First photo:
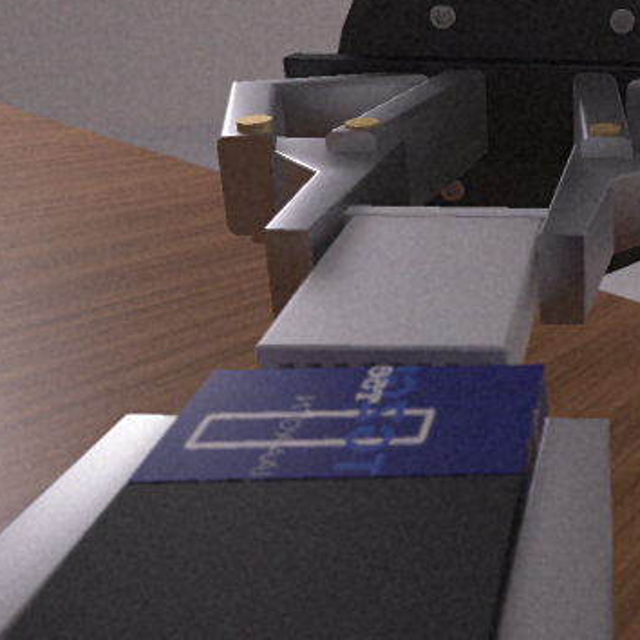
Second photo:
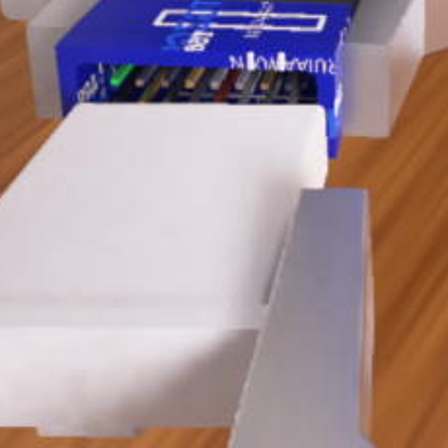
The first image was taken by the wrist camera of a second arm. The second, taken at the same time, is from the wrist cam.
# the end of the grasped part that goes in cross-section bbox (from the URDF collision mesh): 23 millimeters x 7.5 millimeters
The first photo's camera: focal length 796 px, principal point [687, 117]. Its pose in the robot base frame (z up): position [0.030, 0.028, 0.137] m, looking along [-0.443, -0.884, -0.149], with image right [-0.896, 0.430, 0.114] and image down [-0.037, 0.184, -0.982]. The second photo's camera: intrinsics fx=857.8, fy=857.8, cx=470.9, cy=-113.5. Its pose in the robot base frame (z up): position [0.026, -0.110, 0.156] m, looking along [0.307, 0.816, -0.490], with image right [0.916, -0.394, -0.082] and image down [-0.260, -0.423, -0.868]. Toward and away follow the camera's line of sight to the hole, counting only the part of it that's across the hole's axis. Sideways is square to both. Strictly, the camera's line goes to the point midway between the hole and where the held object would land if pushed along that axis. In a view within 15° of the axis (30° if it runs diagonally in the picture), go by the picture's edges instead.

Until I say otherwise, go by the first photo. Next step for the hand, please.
Move the grasped part 1.9 mm right and 1.1 mm toward the camera. Then push it straight in.
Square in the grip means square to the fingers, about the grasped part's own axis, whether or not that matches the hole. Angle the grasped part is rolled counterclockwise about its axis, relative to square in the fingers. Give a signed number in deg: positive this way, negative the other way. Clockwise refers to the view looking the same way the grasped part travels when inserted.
0
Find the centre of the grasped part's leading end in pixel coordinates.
[385, 380]
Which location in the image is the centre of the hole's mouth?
[389, 422]
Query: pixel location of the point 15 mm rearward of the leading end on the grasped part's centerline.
[428, 289]
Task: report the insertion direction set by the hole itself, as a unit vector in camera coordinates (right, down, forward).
[0.03, 0.36, -0.93]
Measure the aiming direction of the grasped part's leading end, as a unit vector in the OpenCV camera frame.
[0.03, 0.36, -0.93]
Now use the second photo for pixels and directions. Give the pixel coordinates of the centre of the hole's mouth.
[198, 103]
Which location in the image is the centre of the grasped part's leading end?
[203, 138]
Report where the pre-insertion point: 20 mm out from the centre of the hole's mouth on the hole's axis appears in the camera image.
[119, 242]
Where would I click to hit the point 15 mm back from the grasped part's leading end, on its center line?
[144, 250]
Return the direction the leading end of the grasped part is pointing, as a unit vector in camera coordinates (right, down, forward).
[0.00, -0.29, 0.96]
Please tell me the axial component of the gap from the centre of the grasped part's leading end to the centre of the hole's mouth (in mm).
5.6 mm
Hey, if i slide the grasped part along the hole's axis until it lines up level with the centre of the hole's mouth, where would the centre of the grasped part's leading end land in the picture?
[220, 105]
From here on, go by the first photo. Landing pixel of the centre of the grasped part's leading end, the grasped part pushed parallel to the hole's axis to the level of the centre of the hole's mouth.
[364, 424]
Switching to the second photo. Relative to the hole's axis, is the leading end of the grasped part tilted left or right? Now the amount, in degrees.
0 deg
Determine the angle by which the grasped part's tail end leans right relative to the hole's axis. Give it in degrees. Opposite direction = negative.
0
